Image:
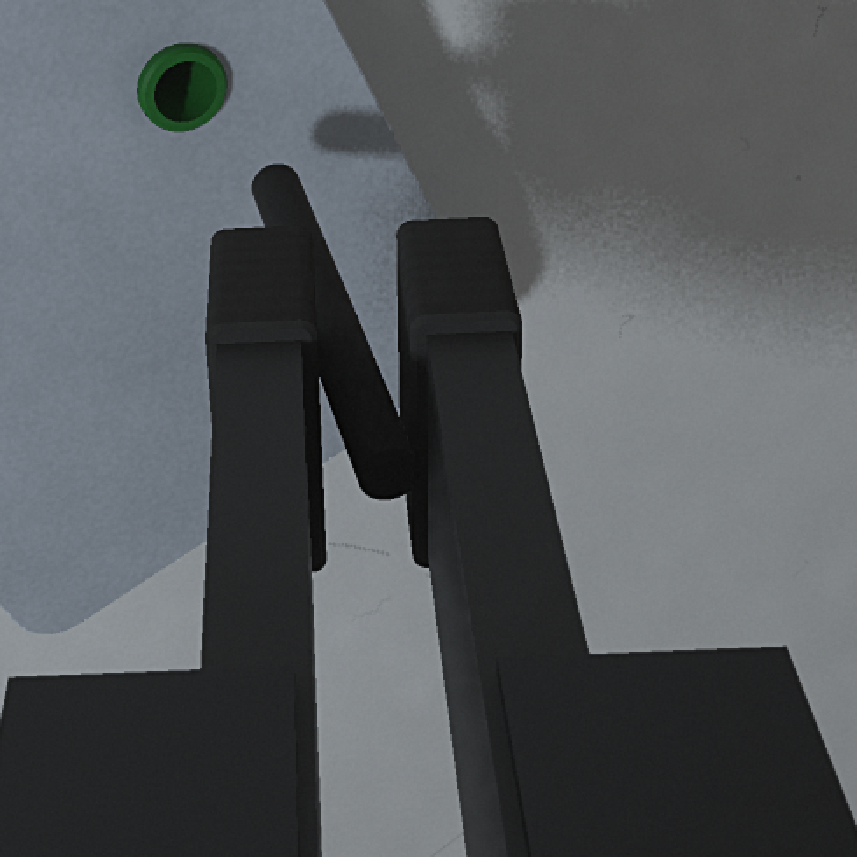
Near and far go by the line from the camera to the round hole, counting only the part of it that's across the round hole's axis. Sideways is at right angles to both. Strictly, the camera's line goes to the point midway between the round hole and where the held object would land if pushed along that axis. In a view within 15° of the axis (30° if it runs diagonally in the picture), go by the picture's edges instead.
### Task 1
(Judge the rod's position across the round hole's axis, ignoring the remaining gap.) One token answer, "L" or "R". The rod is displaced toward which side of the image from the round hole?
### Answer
R
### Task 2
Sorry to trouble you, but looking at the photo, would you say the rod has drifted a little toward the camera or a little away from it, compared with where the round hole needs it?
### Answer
away
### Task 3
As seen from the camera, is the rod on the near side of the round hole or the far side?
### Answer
far
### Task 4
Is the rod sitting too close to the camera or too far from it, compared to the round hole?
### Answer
Too far
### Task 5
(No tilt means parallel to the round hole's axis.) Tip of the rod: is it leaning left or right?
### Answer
Right.
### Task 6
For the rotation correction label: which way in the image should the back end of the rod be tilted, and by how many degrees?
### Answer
Right, 8.6°
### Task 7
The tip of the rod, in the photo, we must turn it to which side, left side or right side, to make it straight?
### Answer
left
